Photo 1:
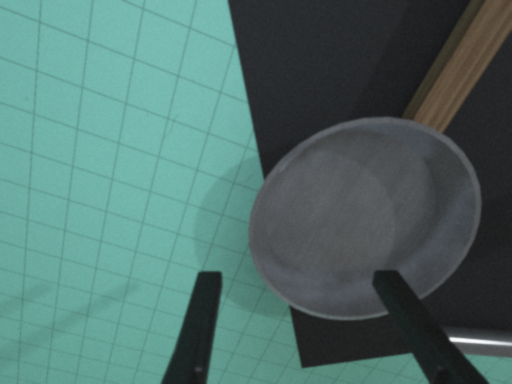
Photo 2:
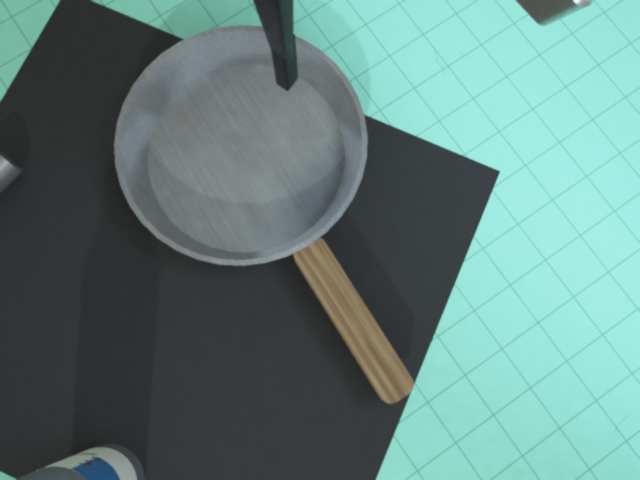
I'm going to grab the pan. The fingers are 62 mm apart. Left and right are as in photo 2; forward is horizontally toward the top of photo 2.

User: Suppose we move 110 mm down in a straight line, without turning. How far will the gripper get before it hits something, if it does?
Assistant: About 105 mm
